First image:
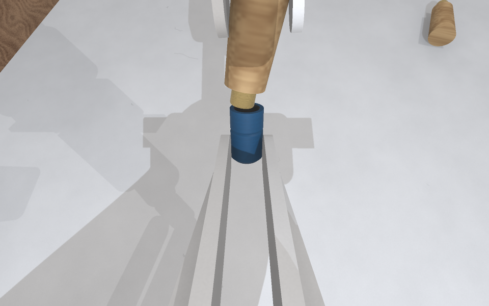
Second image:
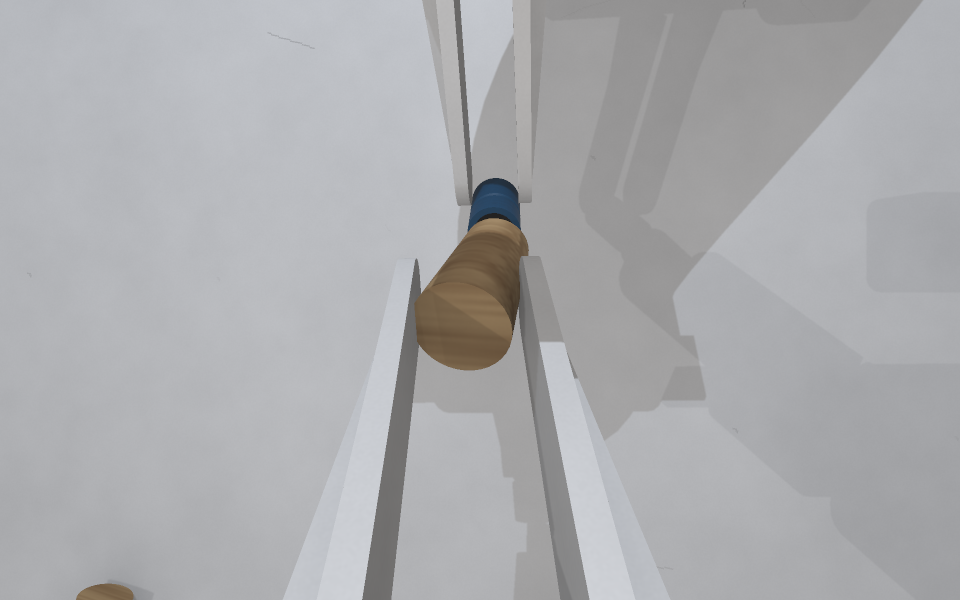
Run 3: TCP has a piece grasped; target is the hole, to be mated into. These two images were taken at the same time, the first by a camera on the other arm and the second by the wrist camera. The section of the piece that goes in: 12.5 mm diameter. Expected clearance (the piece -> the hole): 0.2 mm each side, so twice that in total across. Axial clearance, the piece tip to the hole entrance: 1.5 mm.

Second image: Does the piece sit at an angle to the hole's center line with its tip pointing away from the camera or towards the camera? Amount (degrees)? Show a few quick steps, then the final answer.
Tip at [501, 236]
50 mm back along its center line: [465, 317]
If it were straight, that would be at [499, 323]
The difference has a component of 2.8 px towards the camera
At about 3.32 px/mm, that's 2.8 / 3.32 = 0.8 mm
Its back end leans asin(0.8 / 50) = 1° that way, so its tip points away from the camera
Final answer: 1° away

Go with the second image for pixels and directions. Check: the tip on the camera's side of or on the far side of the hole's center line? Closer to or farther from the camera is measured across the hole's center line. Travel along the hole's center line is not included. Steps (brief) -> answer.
The second image: tip at [501, 236], hole at [494, 232]
The first image: tip at [241, 104], hole at [246, 107]
Let g be the gap along the axis, d the offset away from the second image's camera, and s the offset to the right in the second image
s ≈ 2.5 mm
In the second image it looks 1.4 mm out along the axis: 0.42 g + 0.91 d - 0.01 s = 1.4
In the first image it looks 1.8 mm out along the axis: 0.94 g + 0.34 d + 0.03 s = 1.8
Solving: g = 1.5 mm, d = 0.9 mm
Final answer: Far side

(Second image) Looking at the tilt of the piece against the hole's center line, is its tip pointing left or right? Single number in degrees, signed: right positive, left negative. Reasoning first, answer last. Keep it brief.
Tip at [501, 236]
50 mm back along its center line: [465, 317]
If it were straight, that would be at [499, 323]
The difference has a component of 33.9 px left
At about 4.0 px/mm, that's 33.9 / 4.0 = 8.5 mm
Its back end leans asin(8.5 / 50) = 10° that way, so its tip points right
Final answer: 10
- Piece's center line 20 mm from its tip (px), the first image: [248, 64]
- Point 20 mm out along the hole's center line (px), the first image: [246, 67]
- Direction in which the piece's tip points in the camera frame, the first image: [-0.17, 0.85, 0.51]
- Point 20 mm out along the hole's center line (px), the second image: [492, 260]
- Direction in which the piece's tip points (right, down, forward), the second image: [0.21, -0.50, 0.84]
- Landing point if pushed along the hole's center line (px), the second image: [501, 234]
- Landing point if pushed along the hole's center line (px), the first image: [241, 106]
